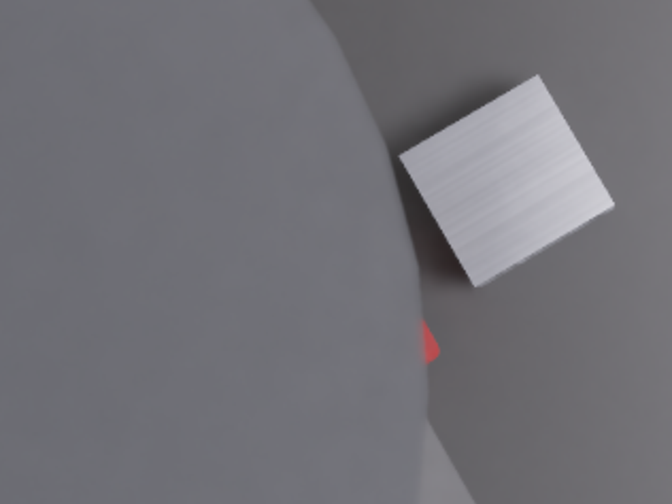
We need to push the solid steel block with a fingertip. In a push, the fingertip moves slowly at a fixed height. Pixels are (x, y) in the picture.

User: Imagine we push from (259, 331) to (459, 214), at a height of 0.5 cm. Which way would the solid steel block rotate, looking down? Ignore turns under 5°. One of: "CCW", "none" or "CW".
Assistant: none
